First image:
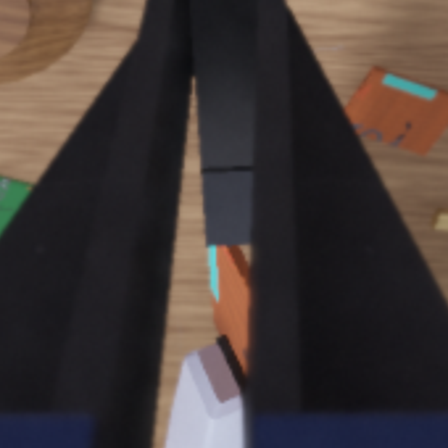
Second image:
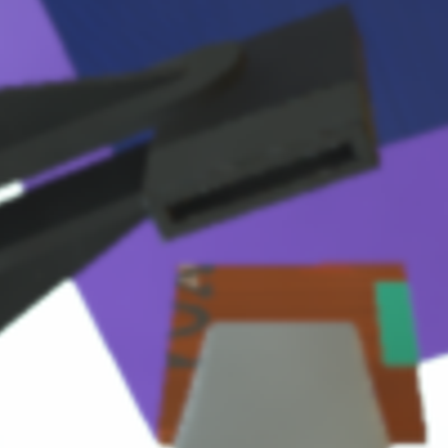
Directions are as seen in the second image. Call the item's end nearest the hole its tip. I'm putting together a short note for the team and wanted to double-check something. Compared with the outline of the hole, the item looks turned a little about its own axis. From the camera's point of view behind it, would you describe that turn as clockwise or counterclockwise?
Clockwise

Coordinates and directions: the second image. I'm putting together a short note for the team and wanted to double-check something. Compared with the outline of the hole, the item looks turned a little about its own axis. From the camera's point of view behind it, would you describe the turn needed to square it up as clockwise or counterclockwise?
Counterclockwise

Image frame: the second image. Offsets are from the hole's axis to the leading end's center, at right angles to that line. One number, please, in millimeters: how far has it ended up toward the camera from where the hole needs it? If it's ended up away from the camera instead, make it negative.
+2 mm

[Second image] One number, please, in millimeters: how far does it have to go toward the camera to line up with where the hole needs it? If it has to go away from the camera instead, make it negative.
-2 mm

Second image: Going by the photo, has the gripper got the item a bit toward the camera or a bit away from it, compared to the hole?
A bit toward the camera, 2 mm.

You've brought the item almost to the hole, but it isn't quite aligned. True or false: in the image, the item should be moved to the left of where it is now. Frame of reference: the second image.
True

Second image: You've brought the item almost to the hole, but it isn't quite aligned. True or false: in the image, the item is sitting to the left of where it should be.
False

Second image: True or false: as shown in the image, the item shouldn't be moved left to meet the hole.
False
